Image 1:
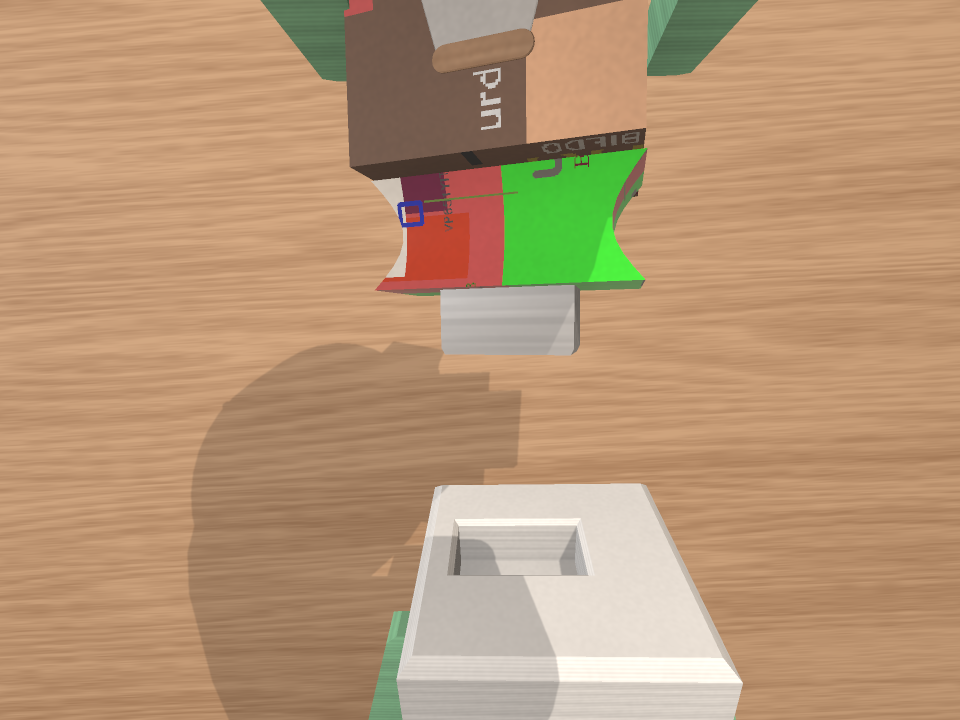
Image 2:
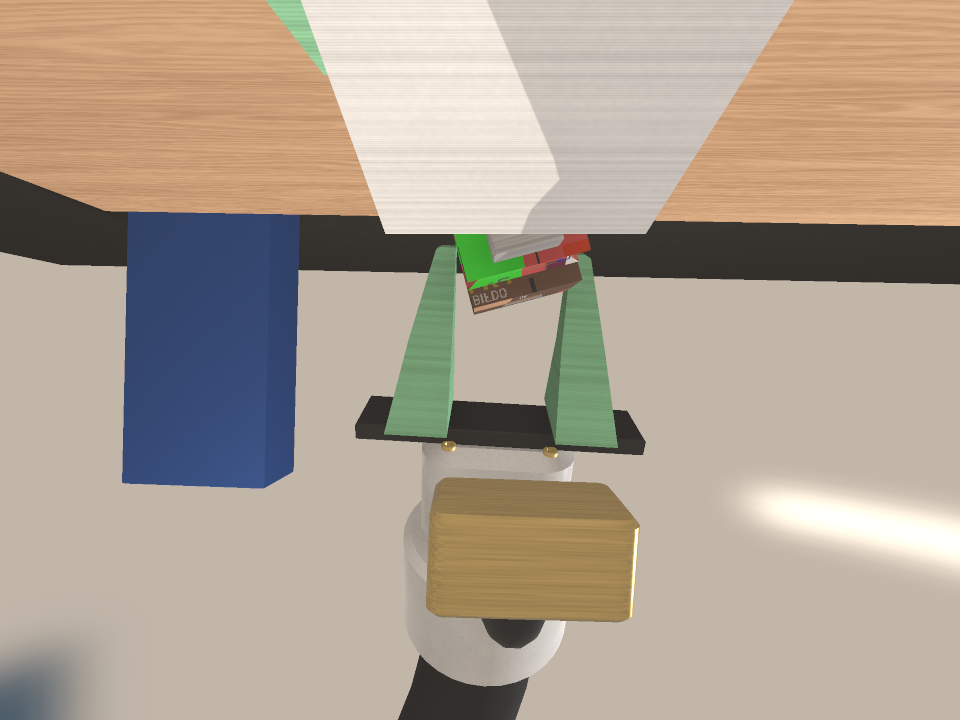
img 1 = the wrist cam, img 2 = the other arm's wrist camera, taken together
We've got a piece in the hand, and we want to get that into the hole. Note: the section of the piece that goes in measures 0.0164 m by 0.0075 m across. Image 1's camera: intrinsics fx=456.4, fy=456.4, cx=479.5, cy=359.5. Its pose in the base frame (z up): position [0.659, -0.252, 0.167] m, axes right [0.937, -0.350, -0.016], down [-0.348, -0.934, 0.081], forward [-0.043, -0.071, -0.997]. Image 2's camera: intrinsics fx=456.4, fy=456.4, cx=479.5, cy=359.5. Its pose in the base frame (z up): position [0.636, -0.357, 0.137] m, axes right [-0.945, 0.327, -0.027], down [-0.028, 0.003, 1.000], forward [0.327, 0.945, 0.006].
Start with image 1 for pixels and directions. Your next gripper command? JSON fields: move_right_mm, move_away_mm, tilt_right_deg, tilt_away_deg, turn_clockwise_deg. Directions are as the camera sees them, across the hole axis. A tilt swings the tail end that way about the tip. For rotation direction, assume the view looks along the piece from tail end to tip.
{"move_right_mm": 0.7, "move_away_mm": -1.7, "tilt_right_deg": 0, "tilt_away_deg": -17, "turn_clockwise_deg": -15}

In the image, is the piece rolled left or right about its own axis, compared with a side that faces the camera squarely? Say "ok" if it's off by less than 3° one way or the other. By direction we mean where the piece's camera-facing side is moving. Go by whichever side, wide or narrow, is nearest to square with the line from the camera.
left

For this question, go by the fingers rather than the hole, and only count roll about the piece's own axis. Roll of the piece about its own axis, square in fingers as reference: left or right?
left
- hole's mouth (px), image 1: (518, 544)
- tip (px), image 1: (512, 352)
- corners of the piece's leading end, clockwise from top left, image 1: (445, 354), (463, 351), (576, 351), (570, 355)
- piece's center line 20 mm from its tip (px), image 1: (510, 192)
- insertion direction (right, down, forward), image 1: [0.04, 0.93, 0.37]
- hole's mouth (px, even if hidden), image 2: (539, 137)
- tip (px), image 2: (525, 230)
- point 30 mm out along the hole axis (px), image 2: (523, 237)
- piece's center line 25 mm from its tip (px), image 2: (515, 255)
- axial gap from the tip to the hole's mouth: 29.8 mm
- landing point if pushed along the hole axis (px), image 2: (543, 129)
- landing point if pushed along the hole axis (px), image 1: (514, 536)

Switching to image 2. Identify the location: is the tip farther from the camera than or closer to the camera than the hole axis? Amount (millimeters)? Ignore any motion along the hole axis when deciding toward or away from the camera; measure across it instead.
1.8 mm farther

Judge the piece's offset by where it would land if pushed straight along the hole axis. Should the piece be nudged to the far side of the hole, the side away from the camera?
No

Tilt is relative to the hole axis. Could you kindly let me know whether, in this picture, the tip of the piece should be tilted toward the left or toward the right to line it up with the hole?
The tip should be tilted toward the left.
